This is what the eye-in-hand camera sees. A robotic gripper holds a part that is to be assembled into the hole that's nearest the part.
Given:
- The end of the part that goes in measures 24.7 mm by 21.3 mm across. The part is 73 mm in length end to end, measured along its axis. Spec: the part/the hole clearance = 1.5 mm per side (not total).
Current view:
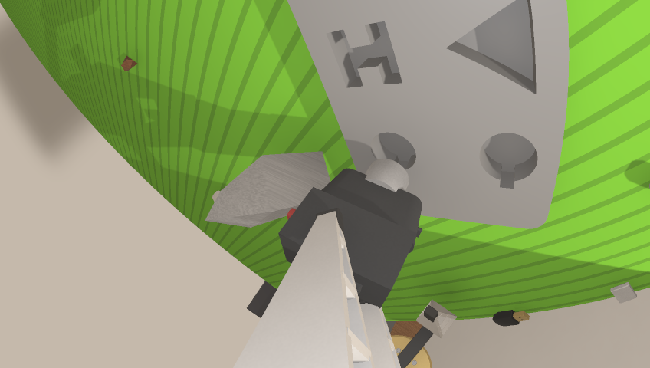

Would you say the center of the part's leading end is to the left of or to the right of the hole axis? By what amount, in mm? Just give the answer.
right, 3.6 mm
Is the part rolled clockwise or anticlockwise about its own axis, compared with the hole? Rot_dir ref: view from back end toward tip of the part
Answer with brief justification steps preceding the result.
Across its tip, its midline runs from (371,166) to (408,181)
Matched to the hole, that would run from (372,172) to (408,176)
So it's rolled about 23° clockwise
Final answer: clockwise
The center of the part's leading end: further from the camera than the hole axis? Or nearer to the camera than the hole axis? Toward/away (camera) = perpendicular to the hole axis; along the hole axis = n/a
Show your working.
Tip at (389,174), hole at (392,152)
Gap along the axis ≈ 8.3 mm
Pushed straight in, it lands at (395,163)
Its miss has a component of 9.1 px further from the camera
Scale that way ≈ 1.39 px/mm
Offset = 9.1 / 1.39 = 6.5 mm
Final answer: further
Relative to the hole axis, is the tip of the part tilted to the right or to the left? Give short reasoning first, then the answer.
Tip at (389,174)
30 mm back along its center line: (364,219)
If it were straight, that would be at (366,219)
The difference has a component of 2.0 px to the left
At about 2.27 px/mm, that's 2.0 / 2.27 = 0.9 mm
Its back end leans asin(0.9 / 30) = 2° that way, so its tip points to the right
Final answer: right
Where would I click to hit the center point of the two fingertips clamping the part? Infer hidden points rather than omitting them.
(347,245)
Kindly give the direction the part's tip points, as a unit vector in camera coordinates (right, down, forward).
[0.50, -0.68, 0.54]
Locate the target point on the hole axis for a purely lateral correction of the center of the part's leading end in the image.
(387,162)
